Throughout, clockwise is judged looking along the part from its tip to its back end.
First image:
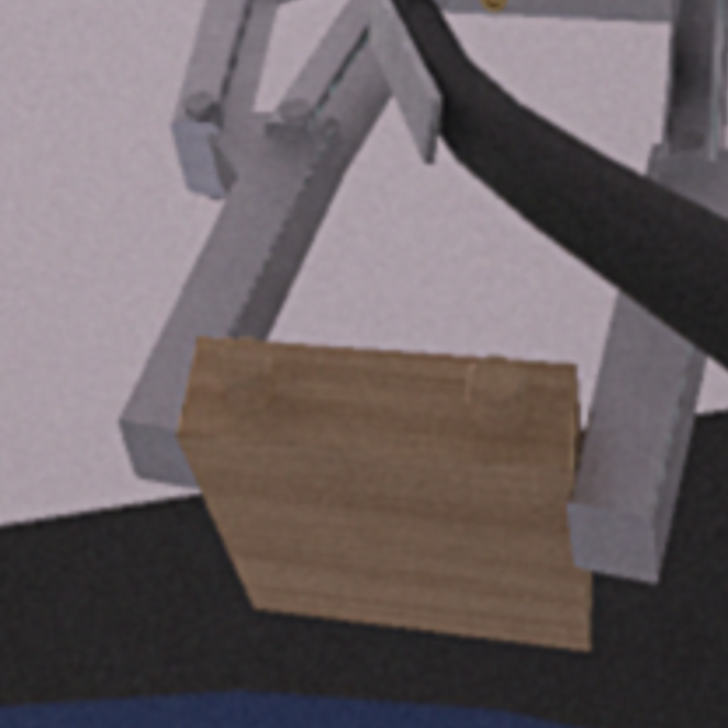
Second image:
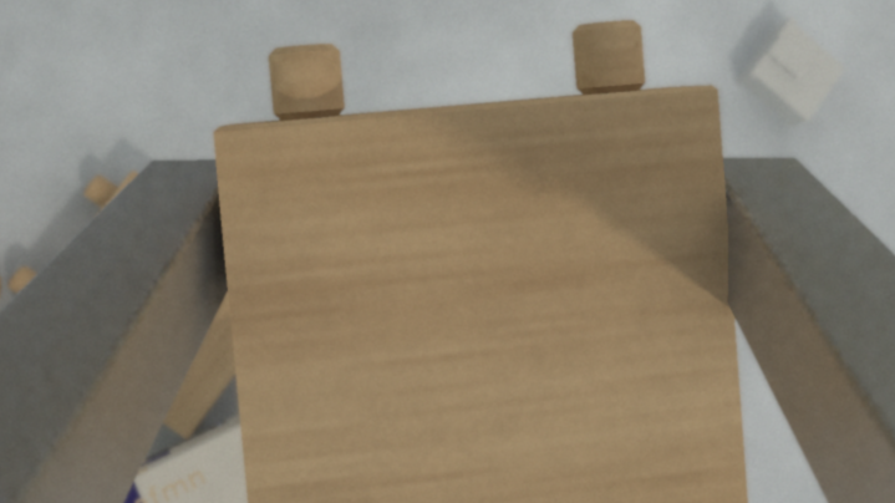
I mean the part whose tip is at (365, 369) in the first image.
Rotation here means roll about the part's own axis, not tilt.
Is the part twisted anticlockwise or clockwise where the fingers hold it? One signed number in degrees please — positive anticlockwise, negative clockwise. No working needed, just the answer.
7

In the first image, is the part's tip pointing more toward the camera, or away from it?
Toward

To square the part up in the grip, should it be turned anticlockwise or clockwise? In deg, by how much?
Clockwise, 7°
